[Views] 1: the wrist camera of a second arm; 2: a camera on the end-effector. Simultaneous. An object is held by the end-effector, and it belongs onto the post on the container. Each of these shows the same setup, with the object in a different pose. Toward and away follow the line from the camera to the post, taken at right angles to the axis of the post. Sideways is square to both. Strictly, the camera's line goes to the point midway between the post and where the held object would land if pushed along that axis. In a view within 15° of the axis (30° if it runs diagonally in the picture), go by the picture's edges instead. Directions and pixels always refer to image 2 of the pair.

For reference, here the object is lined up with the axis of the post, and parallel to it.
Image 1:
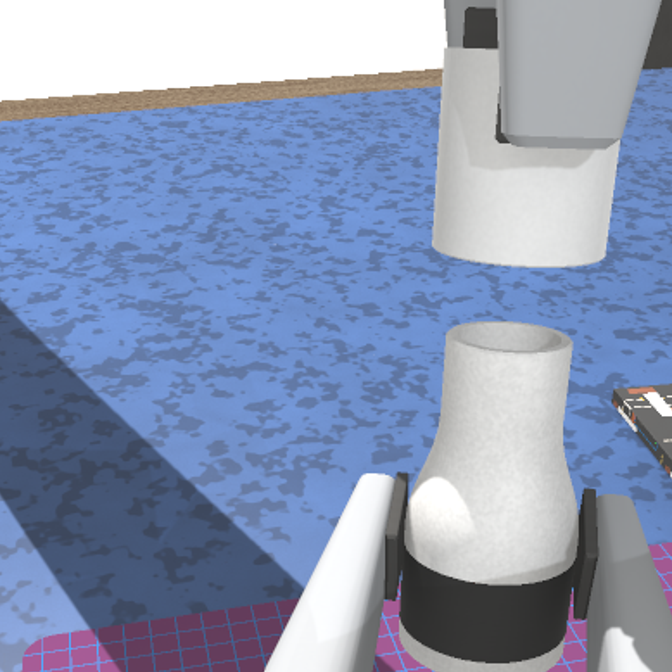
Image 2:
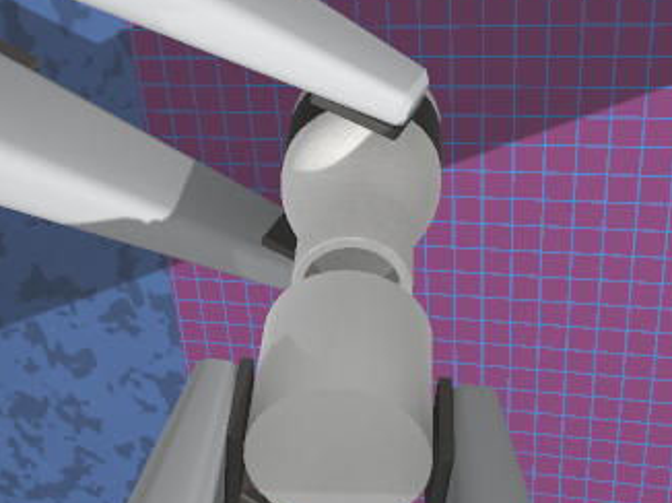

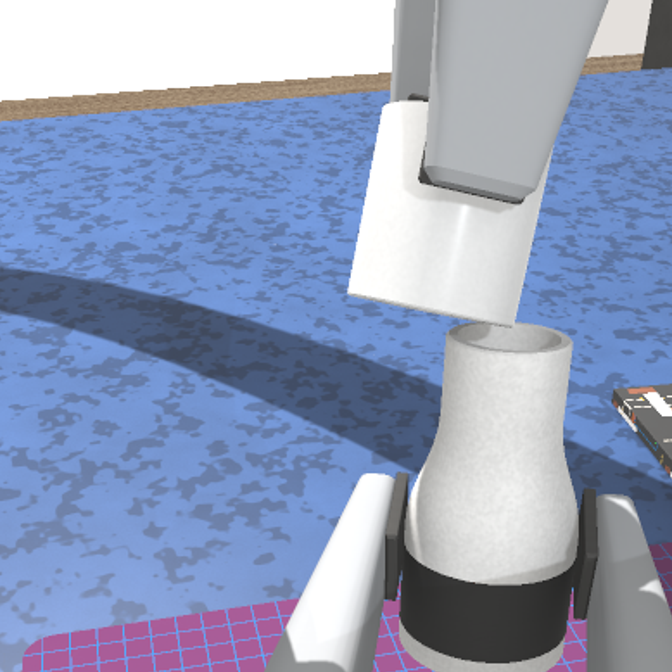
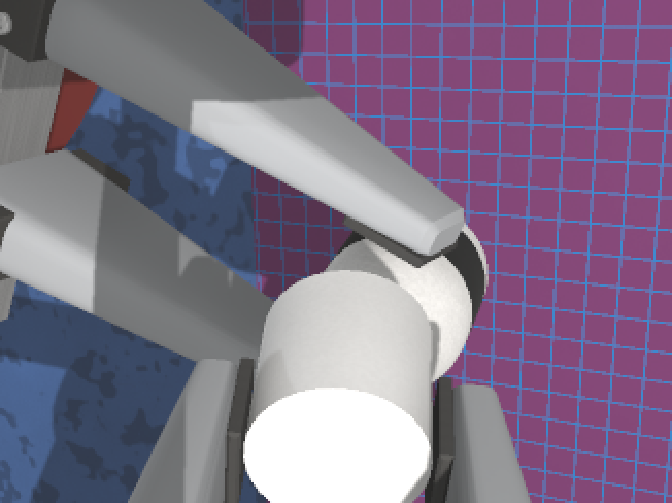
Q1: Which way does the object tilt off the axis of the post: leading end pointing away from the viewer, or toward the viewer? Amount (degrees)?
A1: 6° toward
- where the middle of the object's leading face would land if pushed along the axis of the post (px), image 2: (353, 328)
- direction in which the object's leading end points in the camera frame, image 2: [0.14, -0.63, 0.76]
